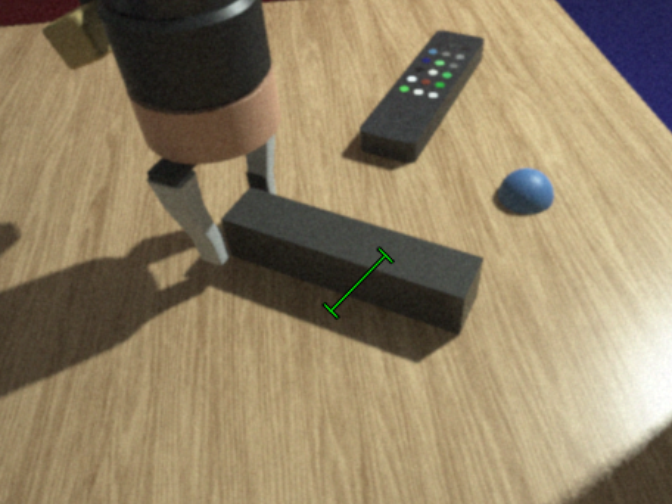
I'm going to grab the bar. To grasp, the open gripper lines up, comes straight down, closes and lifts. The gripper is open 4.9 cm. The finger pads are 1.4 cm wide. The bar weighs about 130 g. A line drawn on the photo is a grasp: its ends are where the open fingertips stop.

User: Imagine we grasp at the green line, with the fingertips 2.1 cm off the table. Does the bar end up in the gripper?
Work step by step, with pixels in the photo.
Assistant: Open fingertips: (330, 310) and (385, 255)
Way in: a finger hits the bar at (376, 236).
Answer: No
